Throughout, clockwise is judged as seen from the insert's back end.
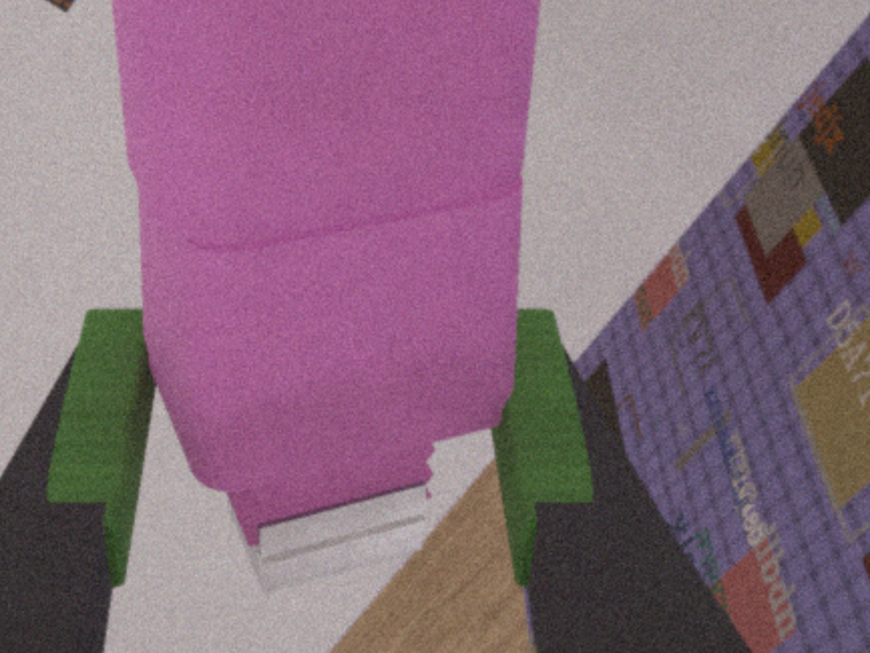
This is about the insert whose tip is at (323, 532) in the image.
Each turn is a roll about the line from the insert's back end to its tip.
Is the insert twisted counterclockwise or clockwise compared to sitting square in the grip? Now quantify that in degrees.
counterclockwise, 20°
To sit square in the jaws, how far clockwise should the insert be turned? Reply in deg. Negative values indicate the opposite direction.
+20
